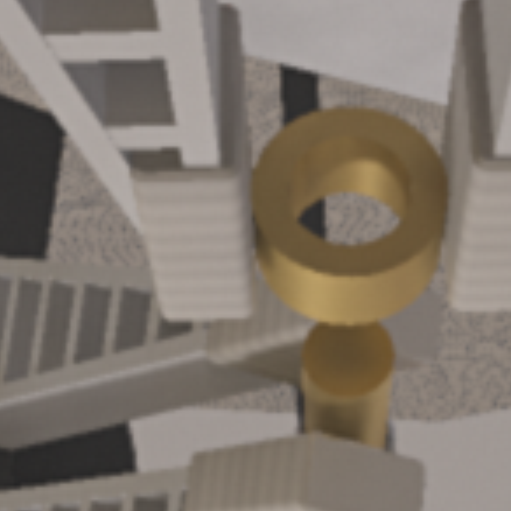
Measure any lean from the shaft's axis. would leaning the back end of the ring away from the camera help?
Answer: no

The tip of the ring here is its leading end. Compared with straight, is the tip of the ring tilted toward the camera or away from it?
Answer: The tip is tilted 4° toward the camera.

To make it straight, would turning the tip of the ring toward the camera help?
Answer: No

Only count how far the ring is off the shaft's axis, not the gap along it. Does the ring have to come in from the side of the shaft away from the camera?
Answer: Yes

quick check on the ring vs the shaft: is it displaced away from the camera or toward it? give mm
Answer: away from the camera, 6.0 mm
